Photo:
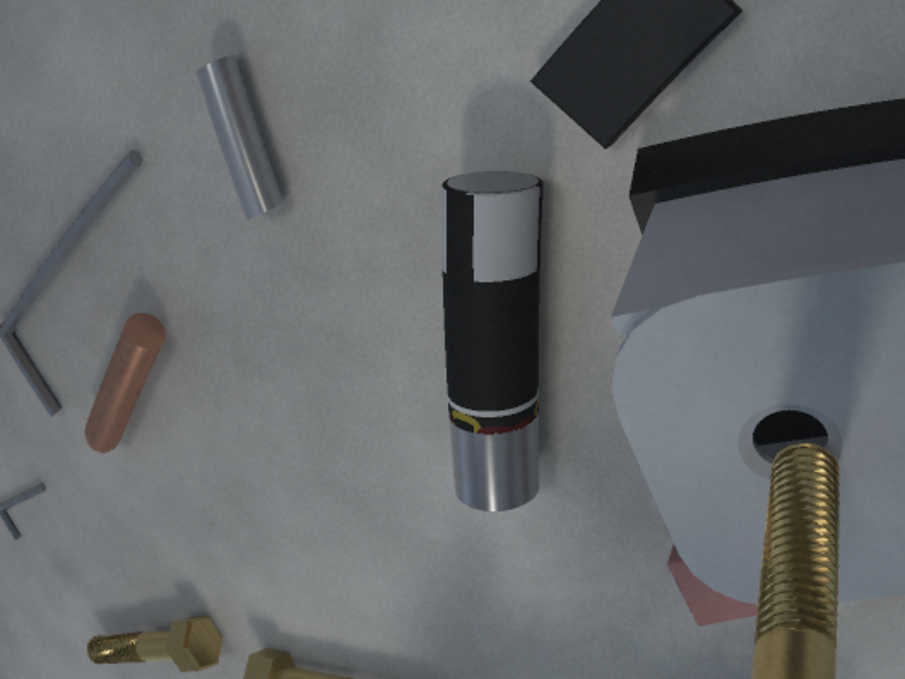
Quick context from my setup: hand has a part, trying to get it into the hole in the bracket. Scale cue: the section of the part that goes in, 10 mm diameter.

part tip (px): [805, 467]
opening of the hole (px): [790, 445]
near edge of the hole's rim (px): [790, 415]
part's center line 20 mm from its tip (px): [799, 571]
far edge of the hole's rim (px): [789, 473]
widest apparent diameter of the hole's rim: 76 px
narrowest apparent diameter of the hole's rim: 58 px
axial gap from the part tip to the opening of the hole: 1 mm
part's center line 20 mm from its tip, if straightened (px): [803, 572]
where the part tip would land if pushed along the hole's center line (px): [805, 461]
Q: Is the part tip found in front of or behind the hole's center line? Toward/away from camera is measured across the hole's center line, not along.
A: behind
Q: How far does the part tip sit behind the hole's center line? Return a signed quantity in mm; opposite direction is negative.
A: 3
